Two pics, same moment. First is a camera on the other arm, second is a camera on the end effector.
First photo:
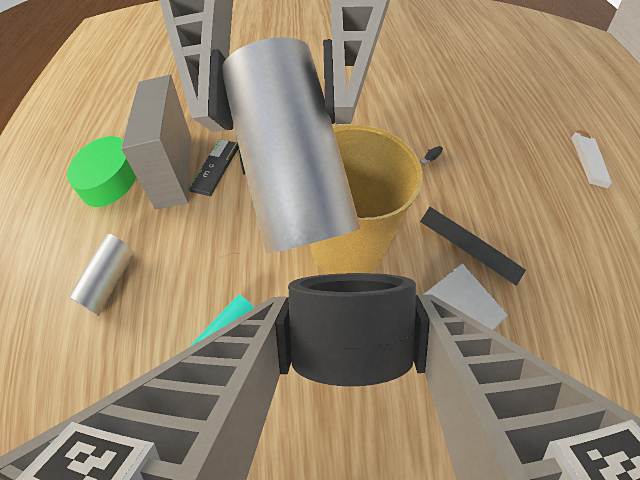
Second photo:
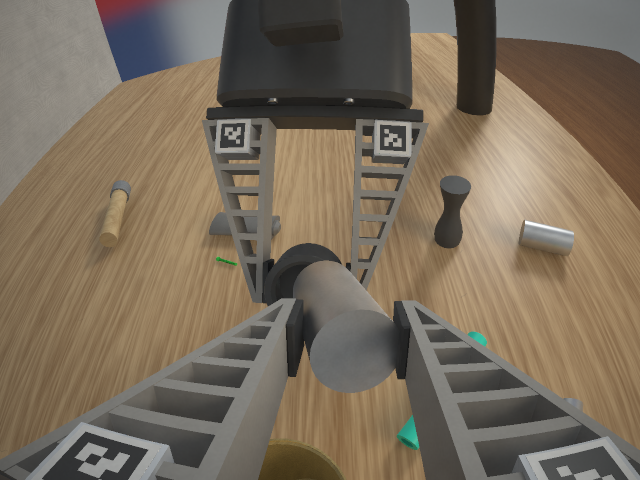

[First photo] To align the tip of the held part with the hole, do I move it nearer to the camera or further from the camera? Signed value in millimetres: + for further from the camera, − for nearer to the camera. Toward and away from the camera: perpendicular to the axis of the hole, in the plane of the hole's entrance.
+5.4

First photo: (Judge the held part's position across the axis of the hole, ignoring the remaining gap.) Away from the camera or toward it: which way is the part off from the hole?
toward

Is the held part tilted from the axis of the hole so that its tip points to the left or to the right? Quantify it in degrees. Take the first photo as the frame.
Right, 13.5°

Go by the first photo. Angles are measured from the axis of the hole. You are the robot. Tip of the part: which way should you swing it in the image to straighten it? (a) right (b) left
b
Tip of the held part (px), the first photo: (313, 240)
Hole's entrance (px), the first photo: (351, 281)
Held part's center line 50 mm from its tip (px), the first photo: (268, 70)
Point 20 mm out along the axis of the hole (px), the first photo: (350, 211)
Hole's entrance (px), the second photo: (303, 293)
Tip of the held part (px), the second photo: (324, 291)
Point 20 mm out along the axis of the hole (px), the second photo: (297, 310)
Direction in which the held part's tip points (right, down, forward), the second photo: [-0.15, -0.19, 0.97]
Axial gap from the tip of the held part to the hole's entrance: 12.3 mm
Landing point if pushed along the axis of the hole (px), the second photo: (326, 282)
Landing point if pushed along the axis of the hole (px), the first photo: (314, 286)
